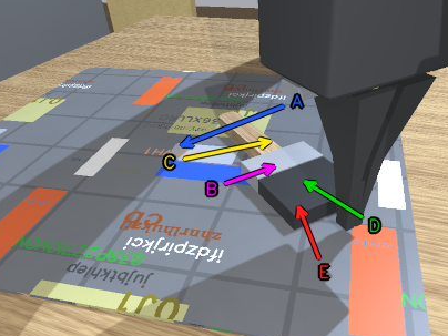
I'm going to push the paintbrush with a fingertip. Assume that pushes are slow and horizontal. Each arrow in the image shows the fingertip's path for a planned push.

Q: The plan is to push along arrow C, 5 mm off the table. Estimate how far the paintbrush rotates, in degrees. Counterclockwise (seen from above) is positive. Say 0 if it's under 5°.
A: -21

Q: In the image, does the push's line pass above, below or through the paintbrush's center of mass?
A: Above it

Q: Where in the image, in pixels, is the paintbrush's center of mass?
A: [279, 164]

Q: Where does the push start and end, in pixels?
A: From [184, 158] to [269, 141]
